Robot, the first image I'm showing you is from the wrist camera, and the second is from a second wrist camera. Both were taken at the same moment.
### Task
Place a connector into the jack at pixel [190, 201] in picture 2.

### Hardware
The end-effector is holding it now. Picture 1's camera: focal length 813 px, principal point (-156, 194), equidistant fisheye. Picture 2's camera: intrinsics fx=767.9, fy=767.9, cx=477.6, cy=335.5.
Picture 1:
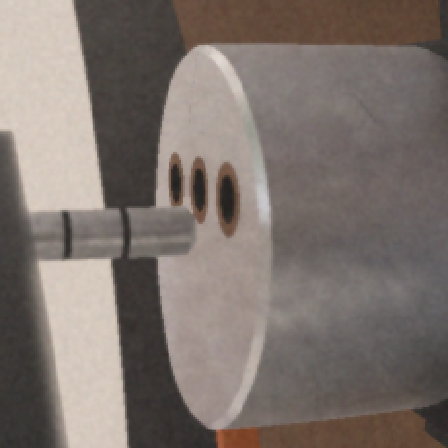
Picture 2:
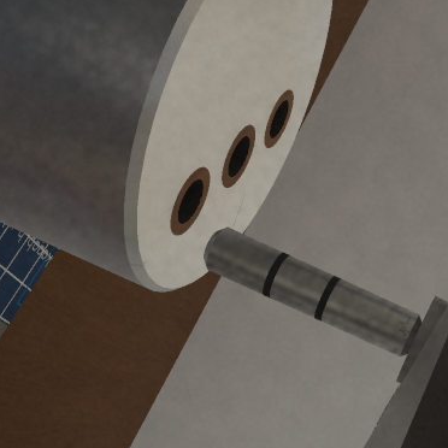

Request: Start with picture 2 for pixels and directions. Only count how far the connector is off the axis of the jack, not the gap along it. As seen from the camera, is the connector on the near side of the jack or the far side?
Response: near

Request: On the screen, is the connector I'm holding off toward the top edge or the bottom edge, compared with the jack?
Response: bottom

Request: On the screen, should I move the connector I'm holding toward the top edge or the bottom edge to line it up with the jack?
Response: top
